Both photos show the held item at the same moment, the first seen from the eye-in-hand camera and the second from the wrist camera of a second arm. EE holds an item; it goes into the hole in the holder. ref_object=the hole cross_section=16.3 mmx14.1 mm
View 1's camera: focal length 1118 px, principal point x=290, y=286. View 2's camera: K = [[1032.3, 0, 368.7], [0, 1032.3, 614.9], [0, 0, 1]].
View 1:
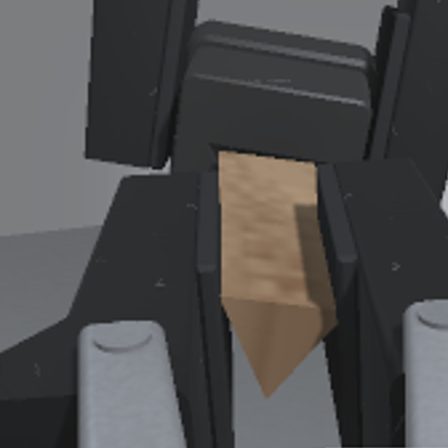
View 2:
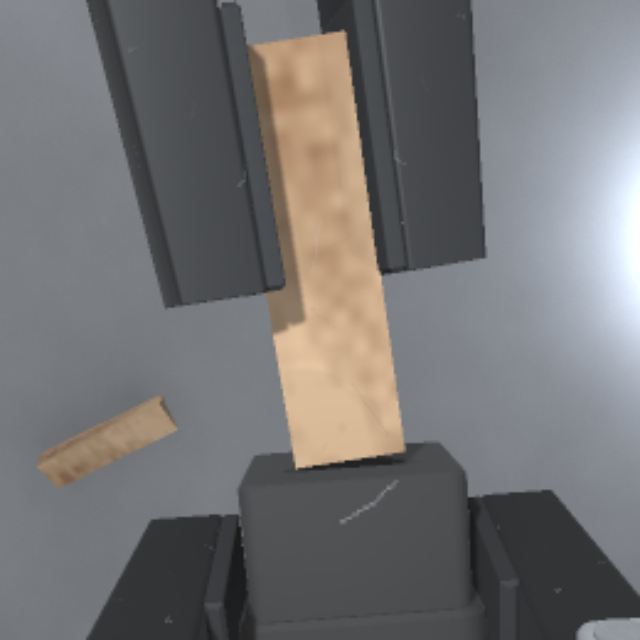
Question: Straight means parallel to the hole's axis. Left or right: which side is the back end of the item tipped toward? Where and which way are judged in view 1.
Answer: Right
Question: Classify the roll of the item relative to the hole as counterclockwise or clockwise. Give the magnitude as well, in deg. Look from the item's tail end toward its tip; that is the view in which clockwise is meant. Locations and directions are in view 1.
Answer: 0.0°
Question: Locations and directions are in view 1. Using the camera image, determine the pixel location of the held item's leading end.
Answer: x=262, y=183
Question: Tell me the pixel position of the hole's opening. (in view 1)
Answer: x=262, y=186
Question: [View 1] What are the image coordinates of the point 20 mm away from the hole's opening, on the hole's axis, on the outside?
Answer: x=254, y=243
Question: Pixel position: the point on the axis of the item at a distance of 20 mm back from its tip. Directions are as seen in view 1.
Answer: x=268, y=239
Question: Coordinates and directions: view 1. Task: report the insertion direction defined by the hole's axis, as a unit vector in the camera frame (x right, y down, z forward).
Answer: [0.03, -0.44, 0.90]
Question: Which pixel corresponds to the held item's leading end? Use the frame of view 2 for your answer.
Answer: x=349, y=455
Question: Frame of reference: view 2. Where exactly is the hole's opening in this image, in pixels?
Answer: x=349, y=461
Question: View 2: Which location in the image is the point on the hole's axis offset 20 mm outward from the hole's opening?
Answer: x=337, y=293
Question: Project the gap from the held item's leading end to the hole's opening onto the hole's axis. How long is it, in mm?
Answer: 1.0 mm
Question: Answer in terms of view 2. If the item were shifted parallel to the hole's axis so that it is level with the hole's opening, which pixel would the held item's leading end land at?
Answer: x=350, y=462
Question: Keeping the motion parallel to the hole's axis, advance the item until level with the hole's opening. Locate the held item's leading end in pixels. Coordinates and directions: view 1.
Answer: x=263, y=180
